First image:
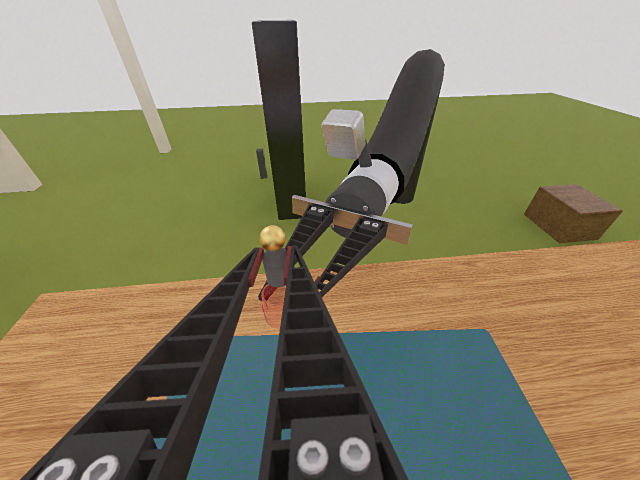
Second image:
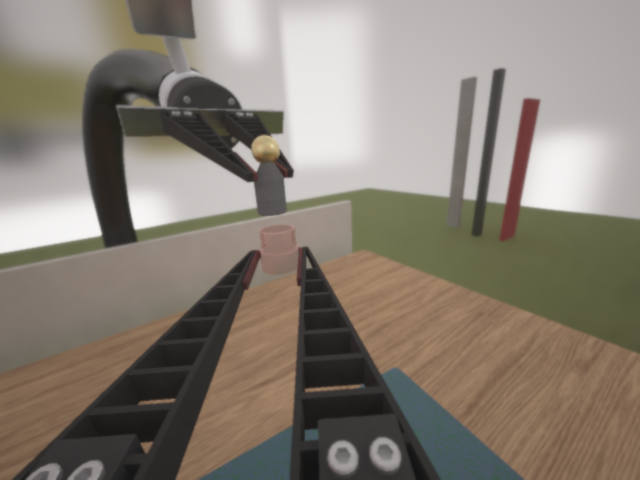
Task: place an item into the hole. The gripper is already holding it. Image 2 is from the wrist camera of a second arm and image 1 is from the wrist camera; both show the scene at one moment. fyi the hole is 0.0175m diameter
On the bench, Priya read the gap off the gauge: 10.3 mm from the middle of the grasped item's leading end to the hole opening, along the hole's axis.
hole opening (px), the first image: [276, 292]
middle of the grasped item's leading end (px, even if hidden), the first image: [279, 277]
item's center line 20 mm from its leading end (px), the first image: [275, 254]
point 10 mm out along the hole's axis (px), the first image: [274, 282]
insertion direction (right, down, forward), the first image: [0.02, 0.75, 0.66]
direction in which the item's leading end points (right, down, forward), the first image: [0.02, 0.76, 0.65]
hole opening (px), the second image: [277, 228]
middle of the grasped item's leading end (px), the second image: [272, 212]
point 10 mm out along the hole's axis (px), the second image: [275, 211]
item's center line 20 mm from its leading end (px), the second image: [268, 175]
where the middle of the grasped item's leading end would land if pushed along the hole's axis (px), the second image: [274, 230]
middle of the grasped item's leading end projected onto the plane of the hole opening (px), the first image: [281, 288]
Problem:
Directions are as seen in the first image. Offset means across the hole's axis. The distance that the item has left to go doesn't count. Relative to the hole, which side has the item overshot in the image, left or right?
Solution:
Right
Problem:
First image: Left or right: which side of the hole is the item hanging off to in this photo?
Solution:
right
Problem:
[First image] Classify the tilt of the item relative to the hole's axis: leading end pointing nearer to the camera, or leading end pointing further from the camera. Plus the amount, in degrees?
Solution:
nearer, 1°
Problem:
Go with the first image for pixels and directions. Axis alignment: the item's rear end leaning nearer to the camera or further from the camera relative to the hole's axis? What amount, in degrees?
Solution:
further, 1°
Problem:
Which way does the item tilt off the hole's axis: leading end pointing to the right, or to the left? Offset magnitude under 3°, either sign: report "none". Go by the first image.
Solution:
none
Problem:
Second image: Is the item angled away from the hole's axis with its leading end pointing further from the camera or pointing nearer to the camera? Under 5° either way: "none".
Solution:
none
